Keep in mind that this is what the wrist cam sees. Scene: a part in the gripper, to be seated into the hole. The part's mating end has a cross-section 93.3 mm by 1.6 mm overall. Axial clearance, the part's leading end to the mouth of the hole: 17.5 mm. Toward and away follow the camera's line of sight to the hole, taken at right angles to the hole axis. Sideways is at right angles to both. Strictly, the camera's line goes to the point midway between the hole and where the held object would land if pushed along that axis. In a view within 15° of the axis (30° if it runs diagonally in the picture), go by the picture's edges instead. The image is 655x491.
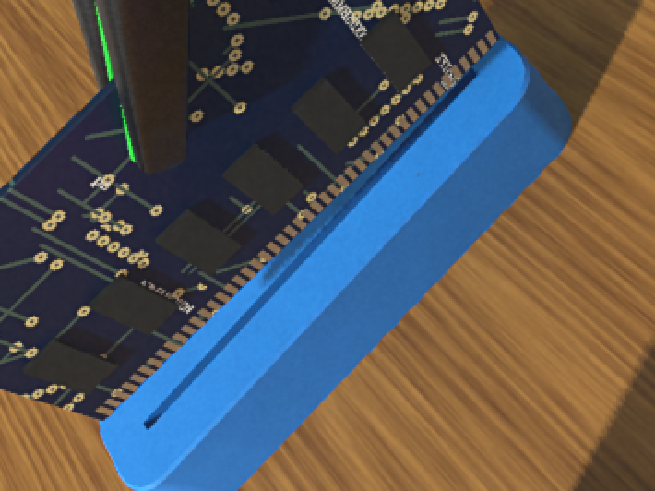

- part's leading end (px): [297, 230]
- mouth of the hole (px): [304, 254]
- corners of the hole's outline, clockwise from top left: [464, 75], [471, 81], [153, 424], [149, 416]
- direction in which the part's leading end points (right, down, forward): [0.45, 0.40, 0.80]
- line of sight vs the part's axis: 35.8°
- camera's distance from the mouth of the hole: 18.1 cm
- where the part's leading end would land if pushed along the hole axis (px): [349, 258]
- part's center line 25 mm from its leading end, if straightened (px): [205, 179]
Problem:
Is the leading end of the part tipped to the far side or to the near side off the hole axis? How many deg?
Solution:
far side, 3.3°
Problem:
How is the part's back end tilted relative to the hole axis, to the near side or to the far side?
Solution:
near side
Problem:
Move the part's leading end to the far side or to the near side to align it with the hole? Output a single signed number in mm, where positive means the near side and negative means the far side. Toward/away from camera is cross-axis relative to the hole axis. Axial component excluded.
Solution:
-9.7
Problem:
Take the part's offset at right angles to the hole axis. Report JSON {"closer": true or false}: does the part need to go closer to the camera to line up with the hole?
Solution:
{"closer": false}
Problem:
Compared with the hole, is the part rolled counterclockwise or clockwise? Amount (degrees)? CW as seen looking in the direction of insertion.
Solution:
0.0°
